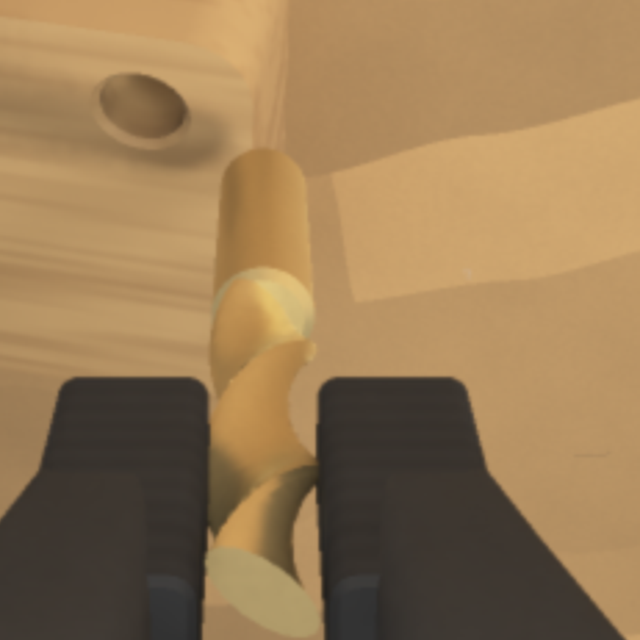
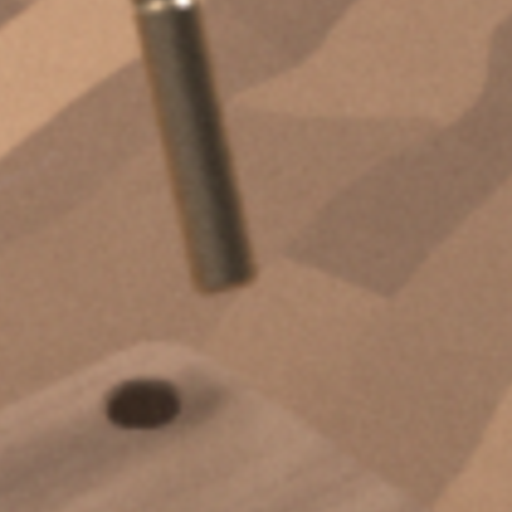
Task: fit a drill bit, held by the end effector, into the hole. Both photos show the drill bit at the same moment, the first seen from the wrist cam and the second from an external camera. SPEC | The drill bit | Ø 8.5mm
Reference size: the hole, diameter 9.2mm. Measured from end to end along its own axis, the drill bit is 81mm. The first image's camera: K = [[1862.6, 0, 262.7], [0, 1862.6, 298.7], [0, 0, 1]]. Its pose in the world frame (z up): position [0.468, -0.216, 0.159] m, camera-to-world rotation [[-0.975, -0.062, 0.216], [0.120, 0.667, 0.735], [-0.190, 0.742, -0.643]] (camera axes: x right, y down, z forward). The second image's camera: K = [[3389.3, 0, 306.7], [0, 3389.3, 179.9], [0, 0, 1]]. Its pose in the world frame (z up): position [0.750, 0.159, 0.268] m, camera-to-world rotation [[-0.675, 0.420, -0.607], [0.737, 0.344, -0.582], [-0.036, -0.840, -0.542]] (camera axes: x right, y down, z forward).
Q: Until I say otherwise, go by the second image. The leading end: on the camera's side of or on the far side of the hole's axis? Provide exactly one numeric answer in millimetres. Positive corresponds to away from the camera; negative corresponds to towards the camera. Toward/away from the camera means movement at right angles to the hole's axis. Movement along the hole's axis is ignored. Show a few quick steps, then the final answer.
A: The second image: leading end at (227, 288), hole at (142, 403)
The first image: leading end at (263, 186), hole at (140, 111)
Let g be the gap along the axis, d the offset away from the second image's camera, and s the offset to the right in the second image
s ≈ 11.3 mm
In the second image it looks 13.3 mm out along the axis: 0.8 g + 0.59 d - 0.01 s = 13.3
In the first image it looks 3.0 mm out along the axis: 0.71 g - 0.66 d + 0.24 s = 3.0
Solving: g = 9.5 mm, d = 9.8 mm
Answer: +9.8
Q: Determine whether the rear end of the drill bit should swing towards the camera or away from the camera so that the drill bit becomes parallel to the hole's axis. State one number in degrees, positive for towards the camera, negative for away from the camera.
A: +29
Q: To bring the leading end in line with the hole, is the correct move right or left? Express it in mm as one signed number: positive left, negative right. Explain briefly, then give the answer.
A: Leading end at (227, 288), hole at (142, 403)
Gap along the axis ≈ 9.4 mm
Pushed straight in, it lands at (231, 350)
Its miss has a component of 91.9 px right
Scale that way ≈ 8.11 px/mm
Offset = 91.9 / 8.11 = 11.3 mm
Answer: +11.3
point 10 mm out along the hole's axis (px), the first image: (117, 178)
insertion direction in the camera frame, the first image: [0.19, -0.74, 0.64]
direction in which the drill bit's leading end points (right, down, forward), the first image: [0.00, -0.36, 0.93]
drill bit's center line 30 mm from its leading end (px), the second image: (175, 50)
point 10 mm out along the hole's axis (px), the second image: (137, 336)
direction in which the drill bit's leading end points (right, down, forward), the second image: [0.21, 0.97, 0.07]
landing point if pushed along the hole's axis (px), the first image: (280, 122)
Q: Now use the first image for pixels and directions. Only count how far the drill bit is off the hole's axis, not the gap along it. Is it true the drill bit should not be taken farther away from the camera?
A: No
